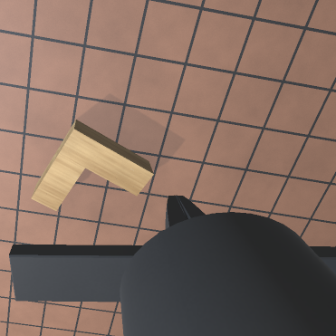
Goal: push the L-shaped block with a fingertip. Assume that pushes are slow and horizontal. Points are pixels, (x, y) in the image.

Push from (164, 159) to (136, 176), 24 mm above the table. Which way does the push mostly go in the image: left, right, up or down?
left

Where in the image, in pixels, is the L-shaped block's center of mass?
(87, 165)

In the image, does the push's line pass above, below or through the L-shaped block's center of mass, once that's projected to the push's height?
Below it

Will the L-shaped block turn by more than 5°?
Yes.
